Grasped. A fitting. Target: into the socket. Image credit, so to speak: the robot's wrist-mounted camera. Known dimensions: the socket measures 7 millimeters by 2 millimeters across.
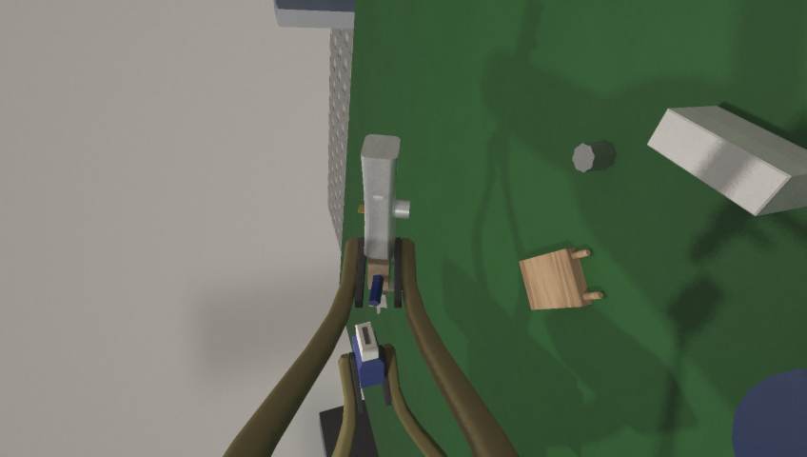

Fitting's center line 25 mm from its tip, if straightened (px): (378, 258)
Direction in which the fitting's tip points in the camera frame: [-0.05, 0.72, 0.70]
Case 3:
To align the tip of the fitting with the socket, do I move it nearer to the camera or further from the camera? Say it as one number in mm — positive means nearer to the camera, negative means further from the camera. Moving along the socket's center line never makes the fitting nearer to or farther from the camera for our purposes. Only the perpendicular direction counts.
11
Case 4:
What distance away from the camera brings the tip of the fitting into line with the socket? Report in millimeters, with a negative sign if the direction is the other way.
-11
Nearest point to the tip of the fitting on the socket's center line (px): (366, 334)
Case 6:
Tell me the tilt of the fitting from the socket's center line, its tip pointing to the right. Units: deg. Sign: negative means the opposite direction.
-0.9
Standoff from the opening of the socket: 0 mm
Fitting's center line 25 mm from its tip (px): (379, 260)
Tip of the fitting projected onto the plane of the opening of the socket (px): (379, 307)
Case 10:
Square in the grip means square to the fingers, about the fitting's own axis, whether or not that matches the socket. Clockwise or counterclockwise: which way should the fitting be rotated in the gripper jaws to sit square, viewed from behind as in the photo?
Counterclockwise
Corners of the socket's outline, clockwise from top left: (361, 327), (367, 326), (371, 343), (365, 344)
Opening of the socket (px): (366, 335)
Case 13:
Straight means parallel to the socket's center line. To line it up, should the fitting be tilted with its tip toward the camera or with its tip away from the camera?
Tilt it 2.4° with its tip toward the camera.
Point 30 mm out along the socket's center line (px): (362, 275)
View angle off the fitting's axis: 34.4 degrees
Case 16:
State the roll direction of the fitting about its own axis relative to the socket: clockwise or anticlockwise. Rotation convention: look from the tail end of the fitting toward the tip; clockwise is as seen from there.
Clockwise
